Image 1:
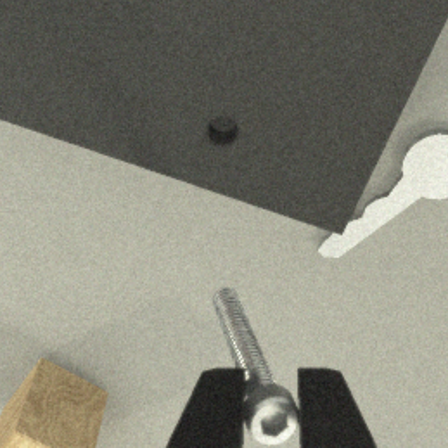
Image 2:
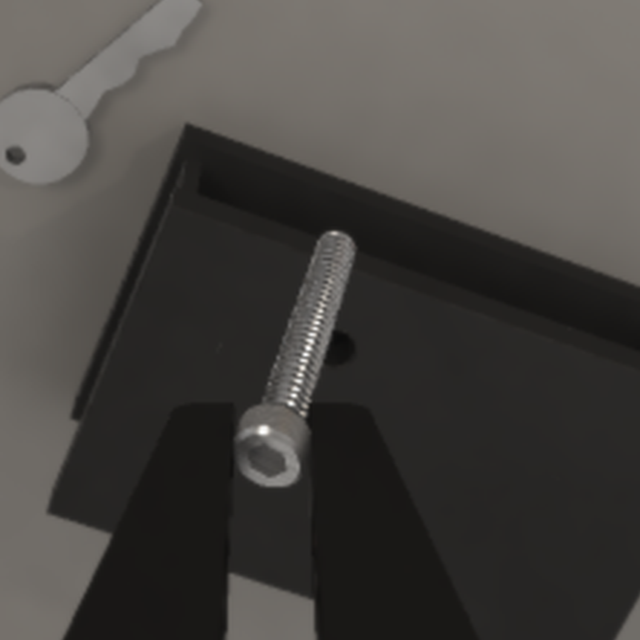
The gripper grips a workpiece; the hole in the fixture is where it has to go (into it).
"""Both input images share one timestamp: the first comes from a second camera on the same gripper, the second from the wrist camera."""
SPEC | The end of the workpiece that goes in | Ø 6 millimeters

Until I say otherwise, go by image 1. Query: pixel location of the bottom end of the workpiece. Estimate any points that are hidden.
(225, 298)

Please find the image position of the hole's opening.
(222, 131)

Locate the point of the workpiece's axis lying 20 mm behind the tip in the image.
(245, 350)

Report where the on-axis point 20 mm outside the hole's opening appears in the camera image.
(217, 175)

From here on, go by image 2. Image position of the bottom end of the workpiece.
(337, 246)

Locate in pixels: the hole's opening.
(334, 350)

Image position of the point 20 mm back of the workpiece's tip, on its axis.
(308, 334)

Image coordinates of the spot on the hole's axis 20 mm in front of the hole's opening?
(340, 425)

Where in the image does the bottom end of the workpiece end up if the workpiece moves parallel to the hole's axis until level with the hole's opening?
(331, 188)

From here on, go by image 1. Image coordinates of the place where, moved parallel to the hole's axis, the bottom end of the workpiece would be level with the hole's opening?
(228, 248)

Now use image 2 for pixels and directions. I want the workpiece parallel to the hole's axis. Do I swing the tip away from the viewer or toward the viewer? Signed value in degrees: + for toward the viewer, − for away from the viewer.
-6

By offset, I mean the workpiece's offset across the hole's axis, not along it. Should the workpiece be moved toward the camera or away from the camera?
away from the camera

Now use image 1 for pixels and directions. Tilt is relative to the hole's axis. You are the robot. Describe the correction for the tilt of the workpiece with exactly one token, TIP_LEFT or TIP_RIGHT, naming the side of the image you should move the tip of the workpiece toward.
TIP_RIGHT

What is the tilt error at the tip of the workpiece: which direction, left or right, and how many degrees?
Left, 13°
